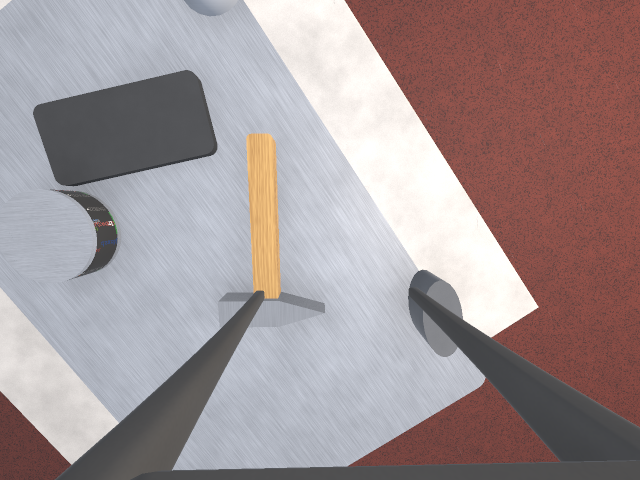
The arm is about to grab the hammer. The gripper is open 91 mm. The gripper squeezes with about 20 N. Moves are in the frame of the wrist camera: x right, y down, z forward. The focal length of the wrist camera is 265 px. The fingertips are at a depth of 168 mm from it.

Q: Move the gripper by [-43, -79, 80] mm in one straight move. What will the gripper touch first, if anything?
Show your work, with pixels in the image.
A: Path of the gripper's tip: [336, 293] to [284, 191]
Height above the table: 110 mm to 20 mm
Nothing is in the way.
Answer: Nothing
